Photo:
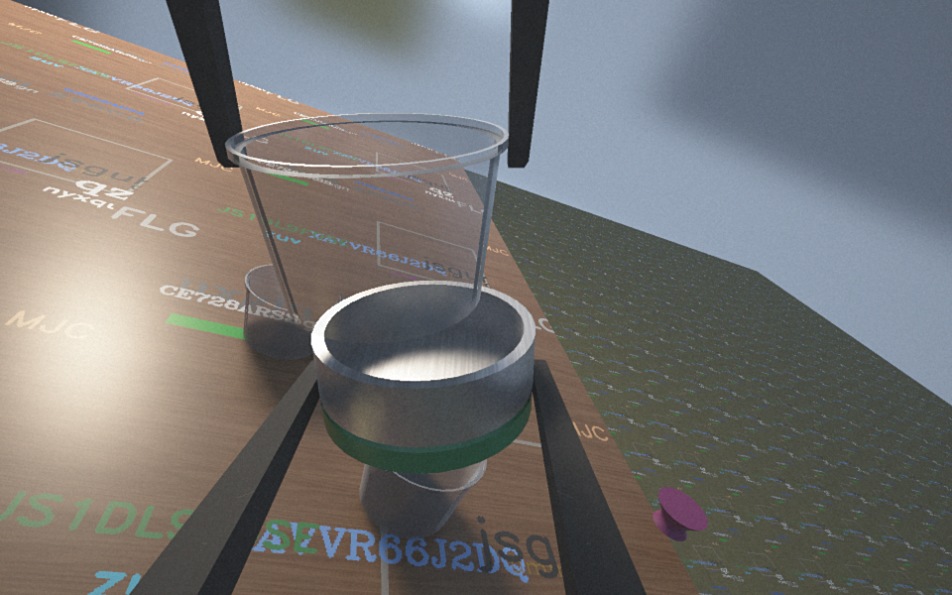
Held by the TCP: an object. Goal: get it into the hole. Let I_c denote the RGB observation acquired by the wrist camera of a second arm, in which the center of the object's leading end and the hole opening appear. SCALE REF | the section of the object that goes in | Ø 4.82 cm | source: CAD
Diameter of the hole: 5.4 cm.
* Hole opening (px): [425, 324]
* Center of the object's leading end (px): [386, 292]
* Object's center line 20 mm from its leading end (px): [379, 217]
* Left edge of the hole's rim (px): [324, 331]
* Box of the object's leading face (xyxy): [288, 256, 479, 342]
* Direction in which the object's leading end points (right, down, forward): [0.00, 0.89, 0.46]
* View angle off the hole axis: 61.8°
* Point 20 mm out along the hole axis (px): [422, 256]
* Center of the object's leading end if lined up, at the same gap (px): [423, 284]
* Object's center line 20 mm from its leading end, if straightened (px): [380, 216]
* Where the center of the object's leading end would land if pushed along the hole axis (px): [389, 333]

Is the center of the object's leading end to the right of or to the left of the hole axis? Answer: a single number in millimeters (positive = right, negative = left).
-10

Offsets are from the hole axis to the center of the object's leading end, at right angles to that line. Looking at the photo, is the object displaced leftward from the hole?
Yes

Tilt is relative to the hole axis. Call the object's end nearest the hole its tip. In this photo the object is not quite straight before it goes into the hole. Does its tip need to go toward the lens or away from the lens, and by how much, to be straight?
Toward the lens, 2.0°

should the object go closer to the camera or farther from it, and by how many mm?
farther from the camera, 4 mm

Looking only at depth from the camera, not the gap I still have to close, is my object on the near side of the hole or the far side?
It's on the near side.

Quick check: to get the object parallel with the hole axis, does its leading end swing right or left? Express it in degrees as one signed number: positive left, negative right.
0.3
